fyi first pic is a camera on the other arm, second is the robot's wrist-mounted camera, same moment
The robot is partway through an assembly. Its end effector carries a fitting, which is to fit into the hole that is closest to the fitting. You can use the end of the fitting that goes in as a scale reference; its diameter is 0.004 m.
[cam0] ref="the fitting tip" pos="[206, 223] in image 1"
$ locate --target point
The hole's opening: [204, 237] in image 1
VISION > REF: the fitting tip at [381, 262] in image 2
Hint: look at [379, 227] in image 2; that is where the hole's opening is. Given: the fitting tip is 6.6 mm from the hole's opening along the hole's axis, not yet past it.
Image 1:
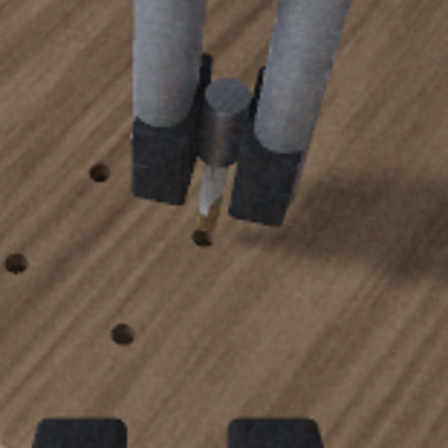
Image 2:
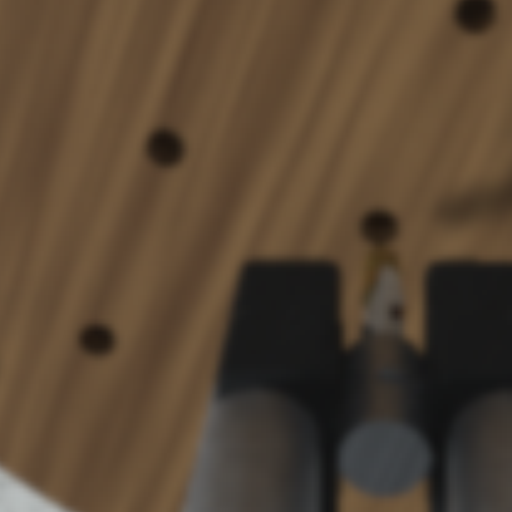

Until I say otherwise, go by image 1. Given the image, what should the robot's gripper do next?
Move the fitting 1 mm further from the camera. Then guide it straight in.
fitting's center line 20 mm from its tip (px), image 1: [218, 156]
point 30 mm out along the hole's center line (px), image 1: [218, 140]
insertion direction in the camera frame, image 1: [-0.01, 0.43, 0.90]
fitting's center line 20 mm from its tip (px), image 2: [382, 359]
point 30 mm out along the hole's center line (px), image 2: [378, 374]
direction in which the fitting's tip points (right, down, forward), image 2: [0.04, -0.38, 0.92]
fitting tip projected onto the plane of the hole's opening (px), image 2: [381, 235]
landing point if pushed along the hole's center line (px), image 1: [204, 242]
